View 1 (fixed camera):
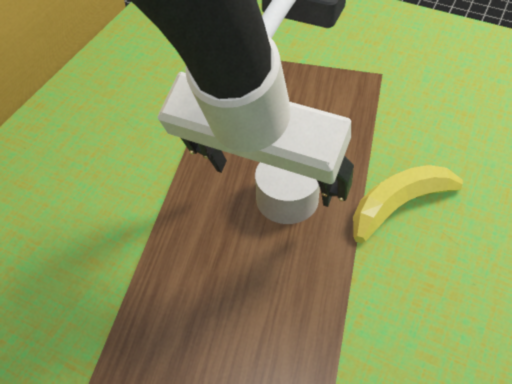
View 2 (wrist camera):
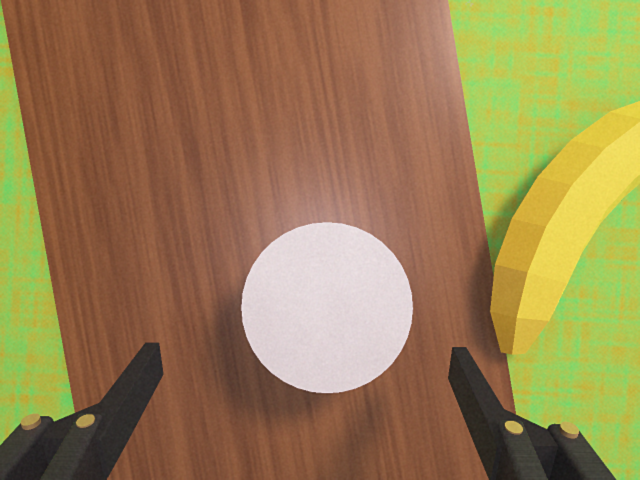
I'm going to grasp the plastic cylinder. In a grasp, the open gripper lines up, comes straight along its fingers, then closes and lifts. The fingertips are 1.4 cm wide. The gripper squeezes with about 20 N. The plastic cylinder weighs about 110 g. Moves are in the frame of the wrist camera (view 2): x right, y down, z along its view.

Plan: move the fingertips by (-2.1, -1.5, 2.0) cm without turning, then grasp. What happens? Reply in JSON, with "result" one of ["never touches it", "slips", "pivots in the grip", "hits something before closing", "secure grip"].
{"result": "hits something before closing"}

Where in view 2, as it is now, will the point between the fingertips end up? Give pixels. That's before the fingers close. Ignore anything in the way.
(255, 310)

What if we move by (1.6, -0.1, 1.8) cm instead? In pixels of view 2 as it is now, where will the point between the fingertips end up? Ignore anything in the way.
(346, 347)
